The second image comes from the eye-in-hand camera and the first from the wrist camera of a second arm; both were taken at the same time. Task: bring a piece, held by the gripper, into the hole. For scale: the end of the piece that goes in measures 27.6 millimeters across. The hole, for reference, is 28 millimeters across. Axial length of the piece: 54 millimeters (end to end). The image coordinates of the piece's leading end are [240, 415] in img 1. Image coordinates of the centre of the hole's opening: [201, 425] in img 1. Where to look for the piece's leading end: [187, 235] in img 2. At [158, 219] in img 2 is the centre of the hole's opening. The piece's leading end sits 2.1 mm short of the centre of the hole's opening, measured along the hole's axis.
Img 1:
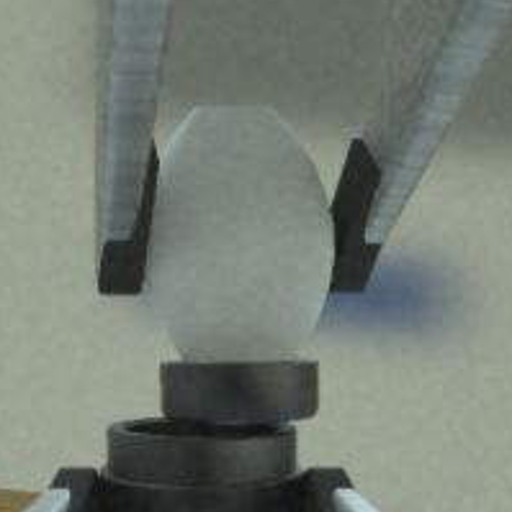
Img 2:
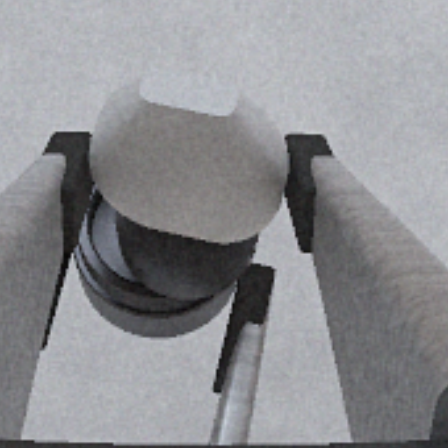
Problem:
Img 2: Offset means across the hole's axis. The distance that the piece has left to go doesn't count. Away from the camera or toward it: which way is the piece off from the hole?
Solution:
toward
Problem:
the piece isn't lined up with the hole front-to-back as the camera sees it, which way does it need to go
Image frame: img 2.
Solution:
back, away from the camera
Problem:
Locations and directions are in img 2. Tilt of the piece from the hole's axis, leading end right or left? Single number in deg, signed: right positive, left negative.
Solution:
+1
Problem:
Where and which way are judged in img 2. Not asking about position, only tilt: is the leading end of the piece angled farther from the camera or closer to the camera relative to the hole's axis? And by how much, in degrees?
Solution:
0°
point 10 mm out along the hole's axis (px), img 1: [201, 369]
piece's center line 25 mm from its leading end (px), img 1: [237, 272]
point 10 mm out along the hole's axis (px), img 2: [158, 199]
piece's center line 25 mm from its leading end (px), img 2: [188, 180]
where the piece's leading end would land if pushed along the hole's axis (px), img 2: [187, 239]
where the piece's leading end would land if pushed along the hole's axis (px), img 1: [240, 427]
